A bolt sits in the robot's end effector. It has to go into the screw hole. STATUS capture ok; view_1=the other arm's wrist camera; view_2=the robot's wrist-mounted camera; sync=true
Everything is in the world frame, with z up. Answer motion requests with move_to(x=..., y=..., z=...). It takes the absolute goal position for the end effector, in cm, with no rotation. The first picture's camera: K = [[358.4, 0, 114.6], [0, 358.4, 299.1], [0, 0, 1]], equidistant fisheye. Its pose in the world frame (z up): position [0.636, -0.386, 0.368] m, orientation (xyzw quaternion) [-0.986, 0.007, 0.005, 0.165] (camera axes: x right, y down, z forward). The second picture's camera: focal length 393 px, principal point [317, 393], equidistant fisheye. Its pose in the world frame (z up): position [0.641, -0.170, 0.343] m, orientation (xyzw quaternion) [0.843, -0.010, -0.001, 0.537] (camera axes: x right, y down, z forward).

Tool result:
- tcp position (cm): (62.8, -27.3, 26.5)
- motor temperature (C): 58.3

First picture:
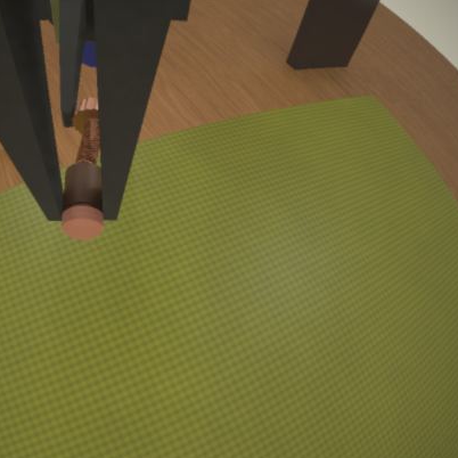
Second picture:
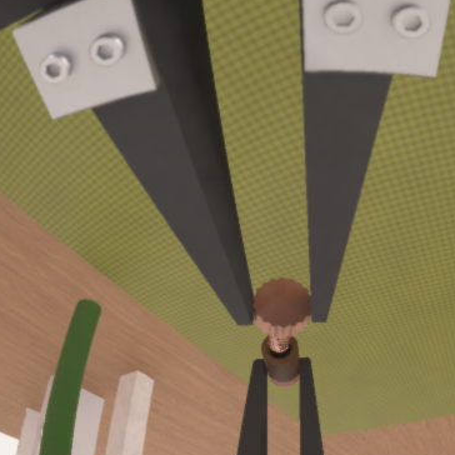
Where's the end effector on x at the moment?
62.8
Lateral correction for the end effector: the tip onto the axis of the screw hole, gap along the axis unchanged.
move_to(x=62.8, y=-27.3, z=26.5)
